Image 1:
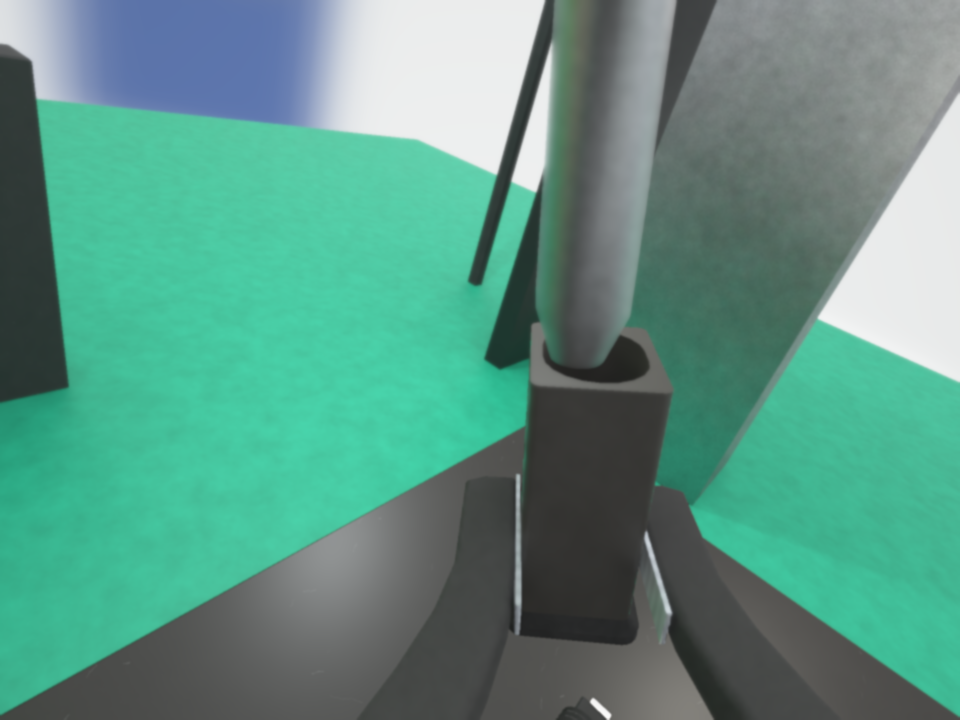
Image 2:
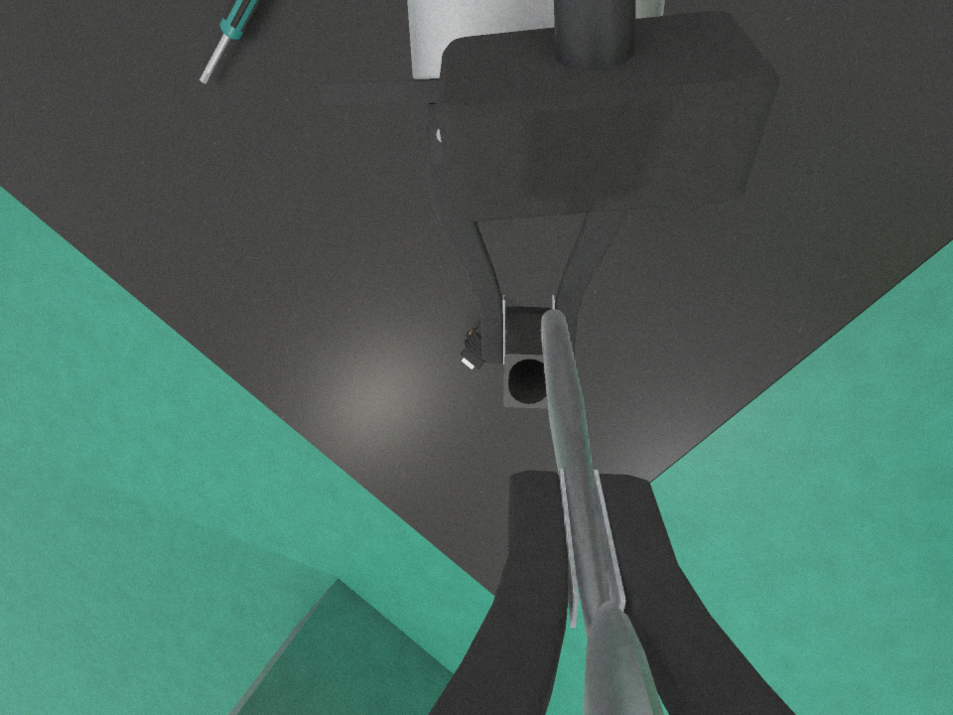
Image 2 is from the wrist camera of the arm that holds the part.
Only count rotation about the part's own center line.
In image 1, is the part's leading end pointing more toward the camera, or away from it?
away
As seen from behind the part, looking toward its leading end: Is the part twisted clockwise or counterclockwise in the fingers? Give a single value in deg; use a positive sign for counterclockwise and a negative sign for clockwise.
0.0
